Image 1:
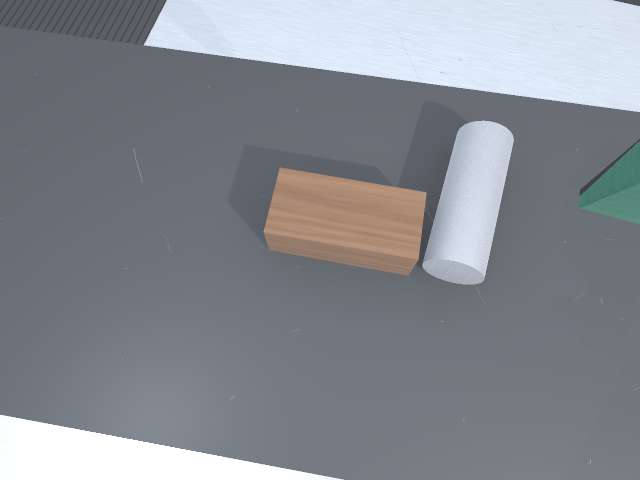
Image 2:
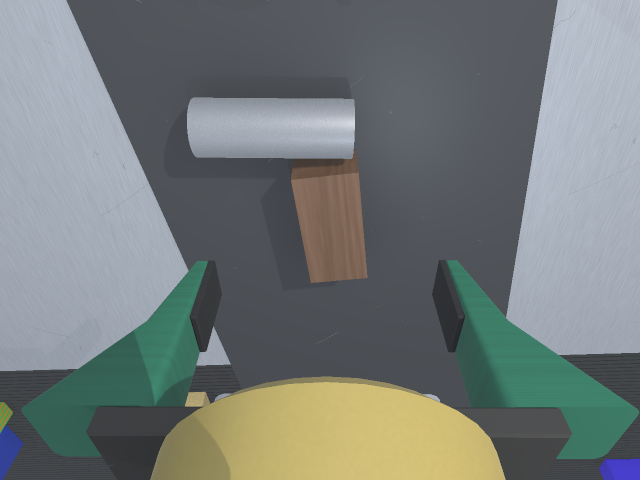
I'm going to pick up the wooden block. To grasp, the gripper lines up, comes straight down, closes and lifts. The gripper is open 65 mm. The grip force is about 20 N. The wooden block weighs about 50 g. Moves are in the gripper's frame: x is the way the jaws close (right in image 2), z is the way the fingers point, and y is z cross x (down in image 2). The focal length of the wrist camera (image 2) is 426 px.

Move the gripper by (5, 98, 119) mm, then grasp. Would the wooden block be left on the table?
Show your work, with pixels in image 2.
Open fingertips: (284, 265) and (383, 265)
Their height above the table: 24 mm
Way in: clear.
The fingers overlap it by 4 mm from their tips.
Width at the pads: 38 mm
Once gripped, the pads press on it about 5° from head-on.
Weight: about 50 g
Center of mass: (332, 220), 30 mm horizontally from the middle of where it's gripped
The pads can hold that.
Answer: No
